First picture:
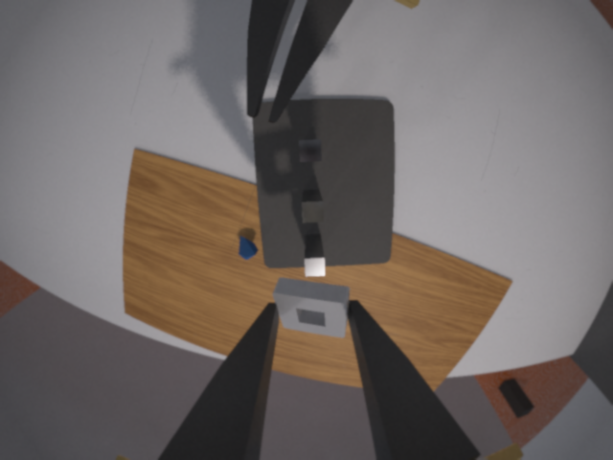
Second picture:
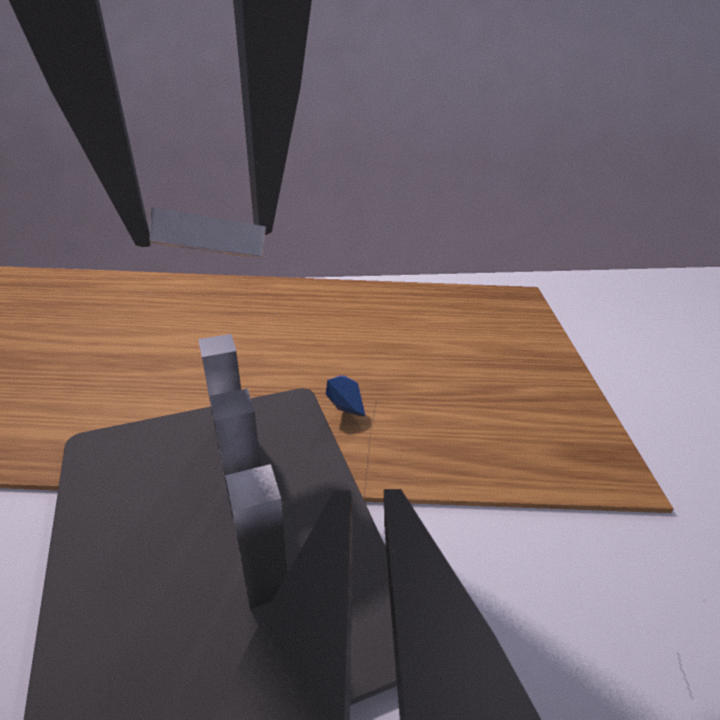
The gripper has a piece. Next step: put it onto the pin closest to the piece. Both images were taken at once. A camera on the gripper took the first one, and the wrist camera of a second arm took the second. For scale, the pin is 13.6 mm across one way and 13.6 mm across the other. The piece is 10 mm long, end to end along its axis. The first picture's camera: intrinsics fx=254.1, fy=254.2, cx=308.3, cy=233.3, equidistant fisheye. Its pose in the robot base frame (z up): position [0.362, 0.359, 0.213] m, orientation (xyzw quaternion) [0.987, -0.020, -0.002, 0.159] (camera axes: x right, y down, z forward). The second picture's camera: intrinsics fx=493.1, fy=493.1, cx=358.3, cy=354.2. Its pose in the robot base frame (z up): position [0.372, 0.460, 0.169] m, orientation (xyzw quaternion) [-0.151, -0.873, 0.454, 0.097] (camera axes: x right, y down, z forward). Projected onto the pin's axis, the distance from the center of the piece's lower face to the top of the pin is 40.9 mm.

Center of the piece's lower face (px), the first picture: (315, 301)
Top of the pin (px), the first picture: (314, 267)
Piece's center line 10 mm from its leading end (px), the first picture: (311, 317)
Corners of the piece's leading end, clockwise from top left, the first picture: (278, 276), (350, 286), (347, 322), (288, 313)
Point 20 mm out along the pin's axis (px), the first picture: (315, 281)
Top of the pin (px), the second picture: (217, 345)
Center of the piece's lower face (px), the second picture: (203, 249)
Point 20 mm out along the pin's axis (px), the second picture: (210, 302)
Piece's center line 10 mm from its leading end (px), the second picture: (206, 222)
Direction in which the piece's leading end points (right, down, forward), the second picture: [-0.13, 0.98, 0.14]
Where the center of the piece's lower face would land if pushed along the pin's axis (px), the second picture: (218, 342)
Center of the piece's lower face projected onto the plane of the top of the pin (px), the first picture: (313, 269)

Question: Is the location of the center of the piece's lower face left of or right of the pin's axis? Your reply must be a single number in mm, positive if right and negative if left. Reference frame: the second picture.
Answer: 0.6

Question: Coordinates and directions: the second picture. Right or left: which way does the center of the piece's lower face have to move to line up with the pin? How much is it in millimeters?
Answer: Left, 0.6 mm

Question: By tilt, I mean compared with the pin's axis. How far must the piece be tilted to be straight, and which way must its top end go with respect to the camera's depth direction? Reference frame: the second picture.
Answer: 24 degrees, top end toward the camera

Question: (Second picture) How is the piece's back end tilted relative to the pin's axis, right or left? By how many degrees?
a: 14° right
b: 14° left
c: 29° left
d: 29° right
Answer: a

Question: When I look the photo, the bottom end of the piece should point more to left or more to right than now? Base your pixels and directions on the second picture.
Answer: right

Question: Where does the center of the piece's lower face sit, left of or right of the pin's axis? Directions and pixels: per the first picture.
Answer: Left

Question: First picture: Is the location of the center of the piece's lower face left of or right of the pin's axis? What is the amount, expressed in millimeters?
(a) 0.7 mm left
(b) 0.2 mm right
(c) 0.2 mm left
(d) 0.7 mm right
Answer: a

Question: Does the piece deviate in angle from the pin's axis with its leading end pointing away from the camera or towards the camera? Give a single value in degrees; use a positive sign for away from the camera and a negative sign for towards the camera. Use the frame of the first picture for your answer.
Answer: -23

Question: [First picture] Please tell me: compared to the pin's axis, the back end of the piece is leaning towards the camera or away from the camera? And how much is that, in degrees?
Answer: Away, 23°
